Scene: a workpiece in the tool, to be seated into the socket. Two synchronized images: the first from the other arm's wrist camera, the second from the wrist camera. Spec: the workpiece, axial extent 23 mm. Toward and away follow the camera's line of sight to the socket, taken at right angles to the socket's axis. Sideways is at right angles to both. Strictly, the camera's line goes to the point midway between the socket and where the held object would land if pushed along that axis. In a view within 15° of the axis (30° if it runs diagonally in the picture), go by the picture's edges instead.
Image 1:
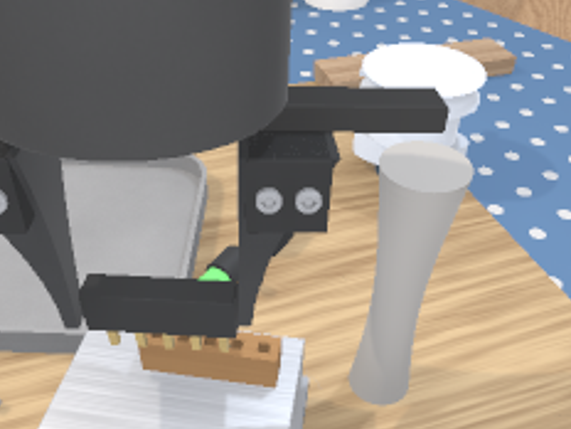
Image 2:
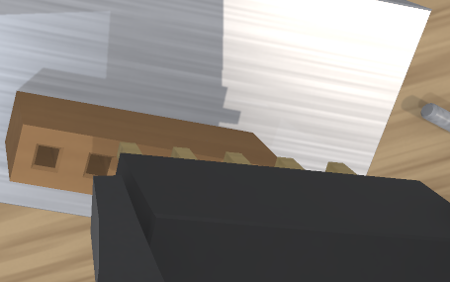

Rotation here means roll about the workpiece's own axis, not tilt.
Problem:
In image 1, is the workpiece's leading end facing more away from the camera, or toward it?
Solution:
away

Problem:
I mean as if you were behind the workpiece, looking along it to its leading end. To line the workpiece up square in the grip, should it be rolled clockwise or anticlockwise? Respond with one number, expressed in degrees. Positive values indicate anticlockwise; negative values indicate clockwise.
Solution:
9

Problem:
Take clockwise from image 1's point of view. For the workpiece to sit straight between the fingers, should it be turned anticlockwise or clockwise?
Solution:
anticlockwise

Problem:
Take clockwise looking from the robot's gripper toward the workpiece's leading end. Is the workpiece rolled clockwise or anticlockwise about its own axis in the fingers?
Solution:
clockwise
